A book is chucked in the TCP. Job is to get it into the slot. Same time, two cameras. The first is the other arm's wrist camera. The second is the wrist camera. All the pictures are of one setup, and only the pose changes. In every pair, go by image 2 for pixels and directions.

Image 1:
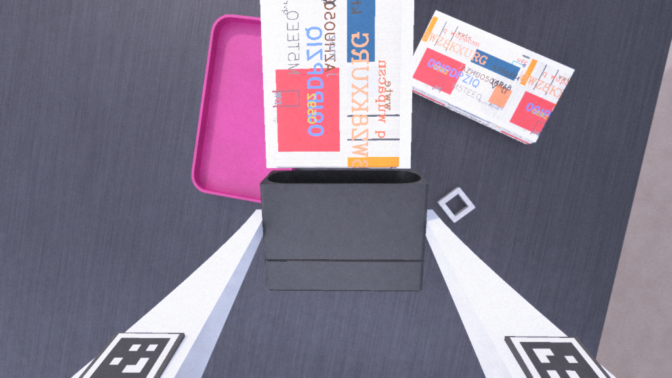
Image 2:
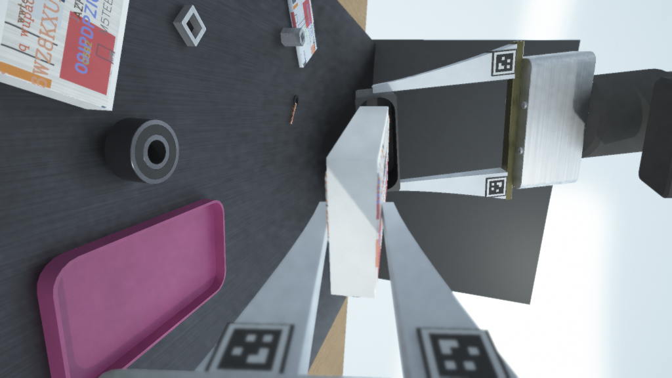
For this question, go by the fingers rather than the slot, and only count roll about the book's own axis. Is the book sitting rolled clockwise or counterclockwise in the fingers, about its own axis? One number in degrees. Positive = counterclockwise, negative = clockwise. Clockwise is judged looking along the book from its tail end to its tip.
0
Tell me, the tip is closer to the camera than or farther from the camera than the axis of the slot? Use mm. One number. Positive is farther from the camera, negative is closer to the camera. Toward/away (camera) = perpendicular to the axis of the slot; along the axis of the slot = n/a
2

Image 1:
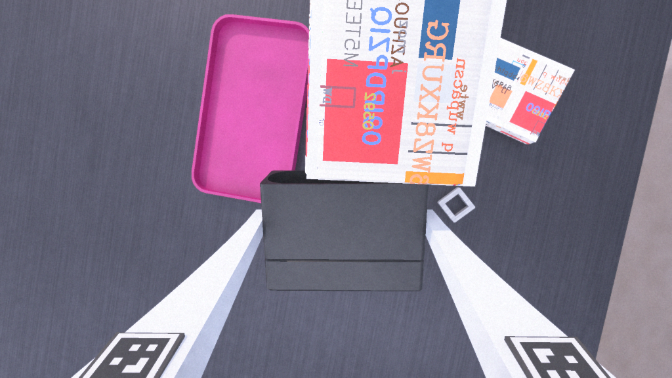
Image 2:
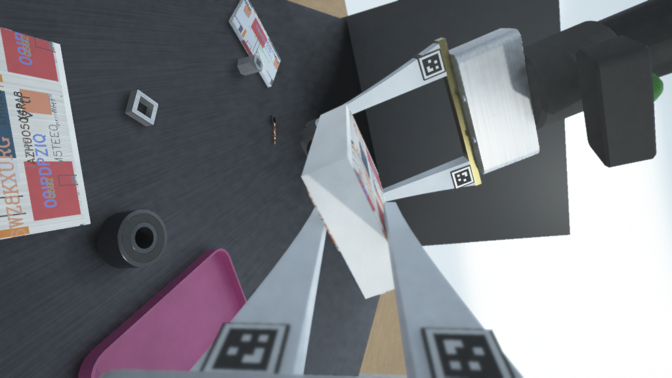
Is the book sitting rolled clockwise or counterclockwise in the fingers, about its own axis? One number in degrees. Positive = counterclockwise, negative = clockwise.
23
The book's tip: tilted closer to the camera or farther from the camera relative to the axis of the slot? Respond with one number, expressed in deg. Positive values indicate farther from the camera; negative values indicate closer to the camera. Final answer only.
4
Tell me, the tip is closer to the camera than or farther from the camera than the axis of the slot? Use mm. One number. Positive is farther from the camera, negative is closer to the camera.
-23

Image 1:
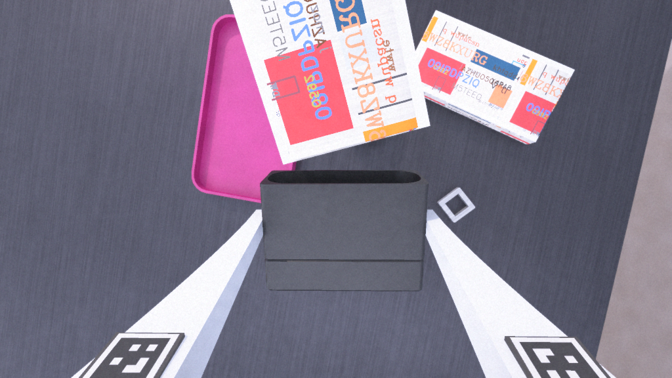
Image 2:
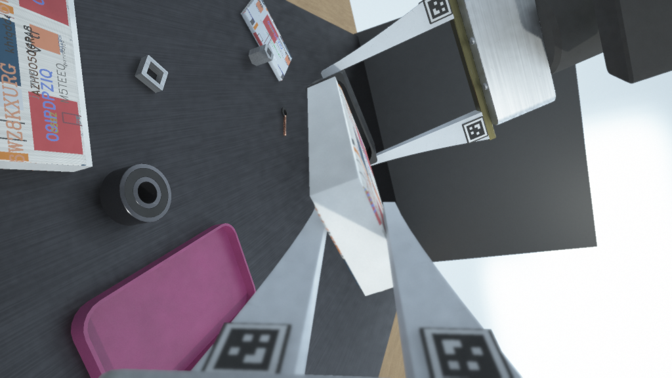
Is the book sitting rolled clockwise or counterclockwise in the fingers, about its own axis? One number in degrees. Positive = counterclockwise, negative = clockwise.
20
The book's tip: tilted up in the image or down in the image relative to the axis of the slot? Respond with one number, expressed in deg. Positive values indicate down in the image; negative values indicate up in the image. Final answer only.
-13
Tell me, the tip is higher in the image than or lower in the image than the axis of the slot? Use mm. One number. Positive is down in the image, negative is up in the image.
-4
